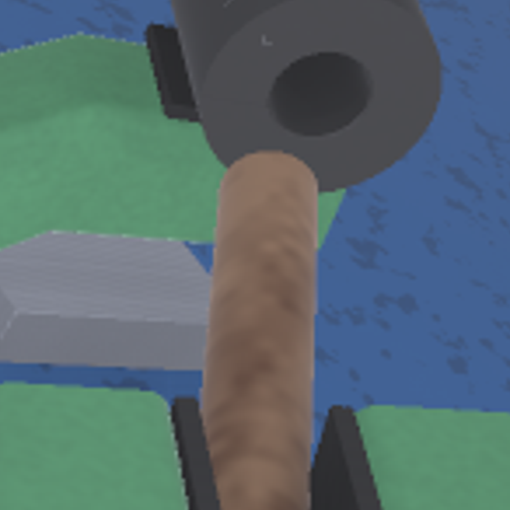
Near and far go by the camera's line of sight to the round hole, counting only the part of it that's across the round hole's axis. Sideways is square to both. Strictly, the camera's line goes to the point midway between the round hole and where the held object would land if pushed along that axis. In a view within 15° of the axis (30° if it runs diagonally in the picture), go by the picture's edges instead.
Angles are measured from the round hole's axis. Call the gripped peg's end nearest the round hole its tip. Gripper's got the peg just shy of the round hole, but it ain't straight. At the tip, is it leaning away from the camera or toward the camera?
Away

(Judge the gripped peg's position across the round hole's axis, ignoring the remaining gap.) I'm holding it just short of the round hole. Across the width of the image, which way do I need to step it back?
To the right.

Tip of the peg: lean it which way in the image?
Left
